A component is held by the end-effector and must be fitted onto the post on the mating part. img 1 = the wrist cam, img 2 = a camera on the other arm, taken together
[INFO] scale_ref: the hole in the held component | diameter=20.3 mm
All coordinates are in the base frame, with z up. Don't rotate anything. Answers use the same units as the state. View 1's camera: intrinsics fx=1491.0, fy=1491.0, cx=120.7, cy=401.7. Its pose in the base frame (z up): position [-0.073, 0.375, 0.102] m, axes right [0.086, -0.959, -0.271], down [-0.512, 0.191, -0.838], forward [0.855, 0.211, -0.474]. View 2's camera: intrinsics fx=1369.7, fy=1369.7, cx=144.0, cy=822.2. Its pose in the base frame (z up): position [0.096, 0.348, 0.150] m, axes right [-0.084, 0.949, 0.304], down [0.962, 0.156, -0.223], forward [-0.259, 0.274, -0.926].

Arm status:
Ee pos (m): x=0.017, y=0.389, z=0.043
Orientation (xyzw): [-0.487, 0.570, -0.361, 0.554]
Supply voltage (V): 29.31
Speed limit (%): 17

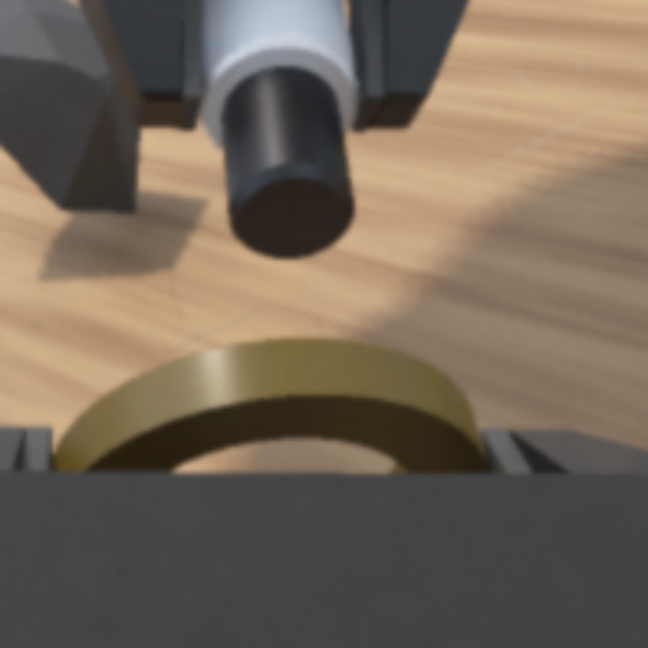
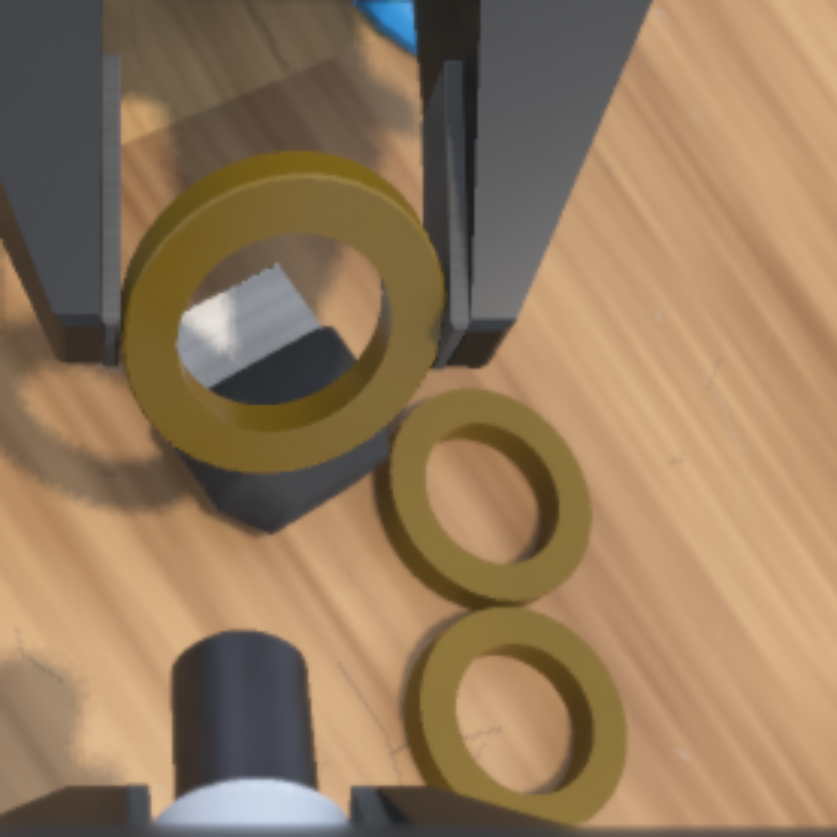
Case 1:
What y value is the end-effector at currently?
0.389 m

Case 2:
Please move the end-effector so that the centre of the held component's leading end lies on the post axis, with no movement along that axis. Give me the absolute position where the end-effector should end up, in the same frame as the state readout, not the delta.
x=0.019, y=0.386, z=0.036
